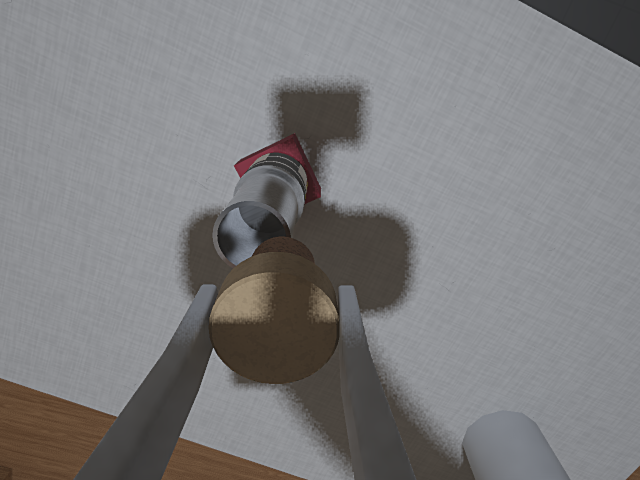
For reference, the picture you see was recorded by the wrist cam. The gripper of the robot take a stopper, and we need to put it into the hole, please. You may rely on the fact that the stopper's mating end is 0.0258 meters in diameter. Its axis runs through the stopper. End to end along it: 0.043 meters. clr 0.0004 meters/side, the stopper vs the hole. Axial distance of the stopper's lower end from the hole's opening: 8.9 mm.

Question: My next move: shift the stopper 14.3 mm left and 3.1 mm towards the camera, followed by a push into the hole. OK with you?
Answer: No. Swing the stopper's tail end 2.3 deg left, pivoting on its tip. Then make that move, and guide it straight in.

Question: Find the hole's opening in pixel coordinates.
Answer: (251, 238)

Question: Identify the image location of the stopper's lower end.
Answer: (282, 266)

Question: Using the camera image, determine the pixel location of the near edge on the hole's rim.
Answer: (261, 207)

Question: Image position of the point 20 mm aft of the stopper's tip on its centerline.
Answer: (279, 292)

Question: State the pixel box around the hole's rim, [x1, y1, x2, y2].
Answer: [217, 205, 286, 269]

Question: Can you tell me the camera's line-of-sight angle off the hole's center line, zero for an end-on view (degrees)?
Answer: 23.3

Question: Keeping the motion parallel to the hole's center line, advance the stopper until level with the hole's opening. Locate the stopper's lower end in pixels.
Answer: (284, 257)
